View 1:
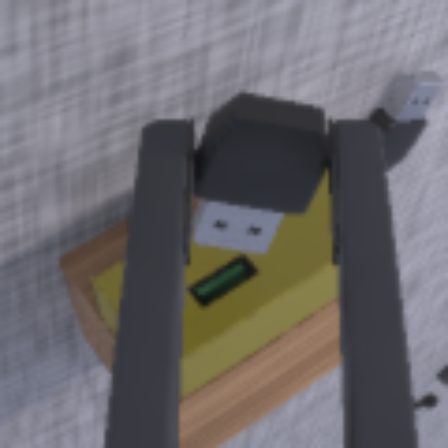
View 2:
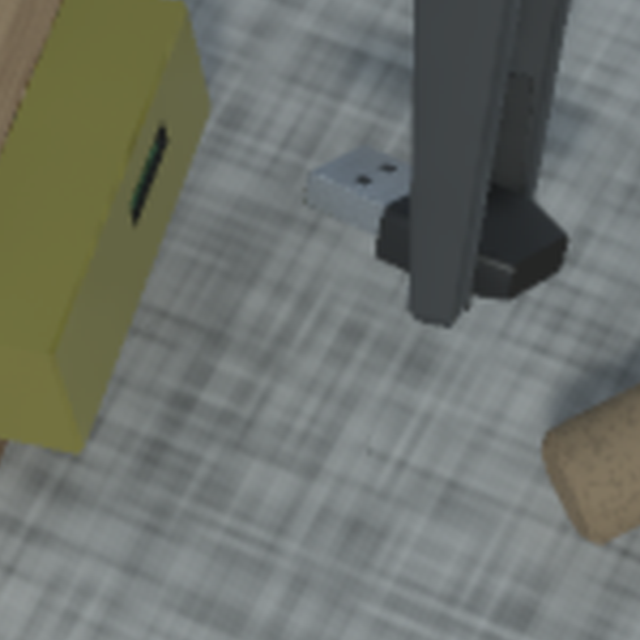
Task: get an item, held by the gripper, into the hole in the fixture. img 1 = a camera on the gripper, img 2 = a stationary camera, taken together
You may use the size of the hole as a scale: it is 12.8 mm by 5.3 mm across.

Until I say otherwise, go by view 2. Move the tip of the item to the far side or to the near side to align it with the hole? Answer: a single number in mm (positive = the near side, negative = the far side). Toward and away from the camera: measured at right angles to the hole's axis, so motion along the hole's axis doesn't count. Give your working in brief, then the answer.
View 2: tip at (333, 173), hole at (148, 173)
View 1: tip at (228, 238), hole at (223, 280)
Let g be the gap along the axis, d the offset away from view 2's camera, and s the offset downward in view 2
s ≈ -4.2 mm
In view 2 it looks 21.4 mm out along the axis: 0.96 g + 0.29 d = 21.4
In view 1 it looks 1.2 mm across the axis (right is positive): -0.88 d + 0.47 s = 1.2
Solving: g = 23.4 mm, d = -3.6 mm
Answer: -3.6
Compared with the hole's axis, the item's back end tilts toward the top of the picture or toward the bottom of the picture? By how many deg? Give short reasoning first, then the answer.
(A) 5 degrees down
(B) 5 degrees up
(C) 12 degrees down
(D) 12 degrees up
Tip at (333, 173)
20 mm back along its center line: (472, 237)
If it were straight, that would be at (494, 204)
The difference has a component of 36.6 px toward the bottom of the picture
At about 8.61 px/mm, that's 36.6 / 8.61 = 4.3 mm
Its back end leans asin(4.3 / 20) = 12° that way, so its tip points toward the top of the picture
Answer: C
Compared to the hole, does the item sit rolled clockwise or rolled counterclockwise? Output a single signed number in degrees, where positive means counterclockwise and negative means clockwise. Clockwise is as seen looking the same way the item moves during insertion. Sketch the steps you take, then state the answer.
Across its tip, its midline runs from (329, 190) to (336, 156)
Matched to the hole, that would run from (336, 183) to (329, 162)
So it's rolled about 36° clockwise
Answer: -36
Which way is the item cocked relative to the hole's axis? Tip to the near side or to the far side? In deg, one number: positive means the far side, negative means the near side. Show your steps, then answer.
If it were straight, the item would be seen about 76° from end-on
It's seen about 64° from end-on
Its back end leans 76 - 64 = 12° to the near side, so its tip points to the far side
Answer: 12
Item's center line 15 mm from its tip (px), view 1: (253, 177)
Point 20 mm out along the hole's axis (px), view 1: (219, 221)
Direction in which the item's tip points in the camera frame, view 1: [-0.27, 0.73, 0.62]
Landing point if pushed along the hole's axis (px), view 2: (147, 137)
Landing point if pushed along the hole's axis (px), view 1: (232, 306)
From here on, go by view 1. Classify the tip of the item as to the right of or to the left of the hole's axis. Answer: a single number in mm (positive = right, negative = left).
1.3
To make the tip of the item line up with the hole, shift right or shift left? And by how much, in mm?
Left, 1.3 mm
